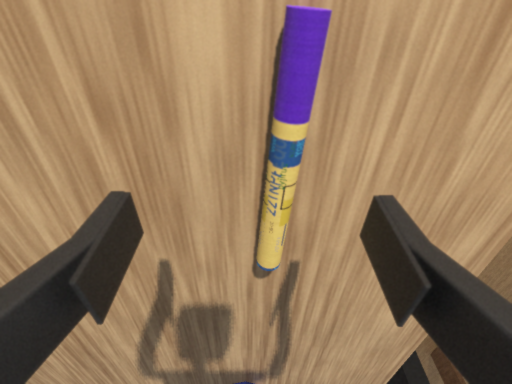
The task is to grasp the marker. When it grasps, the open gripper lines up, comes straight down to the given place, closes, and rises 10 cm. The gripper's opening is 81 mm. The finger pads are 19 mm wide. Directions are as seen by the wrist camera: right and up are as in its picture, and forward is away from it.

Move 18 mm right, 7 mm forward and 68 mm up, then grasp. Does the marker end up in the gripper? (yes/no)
yes

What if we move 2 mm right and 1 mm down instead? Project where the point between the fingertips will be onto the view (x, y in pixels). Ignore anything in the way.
(257, 217)

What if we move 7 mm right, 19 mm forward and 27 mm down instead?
(268, 274)
